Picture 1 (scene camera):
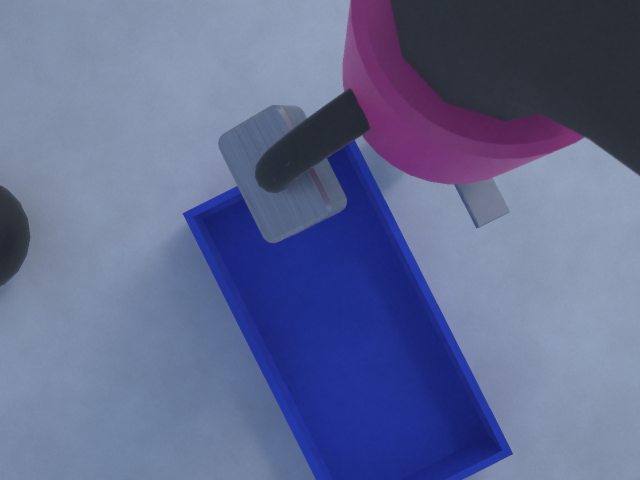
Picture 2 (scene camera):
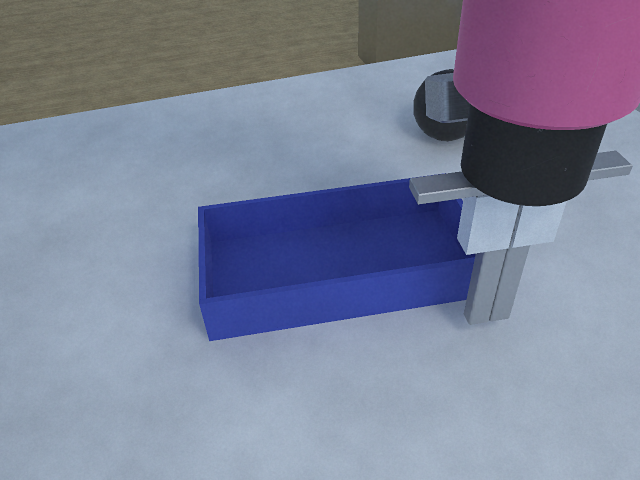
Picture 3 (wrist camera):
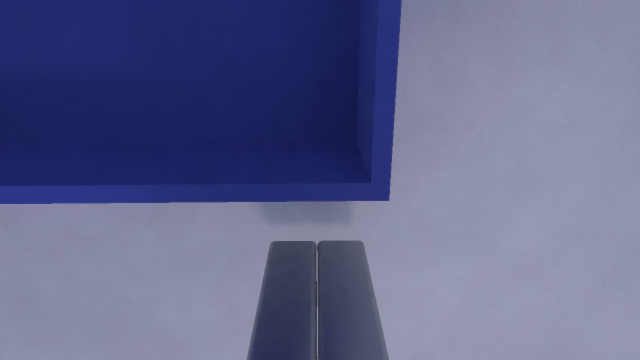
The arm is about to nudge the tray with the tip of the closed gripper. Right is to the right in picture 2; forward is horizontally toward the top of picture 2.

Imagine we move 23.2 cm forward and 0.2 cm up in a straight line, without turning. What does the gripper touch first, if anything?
The tray
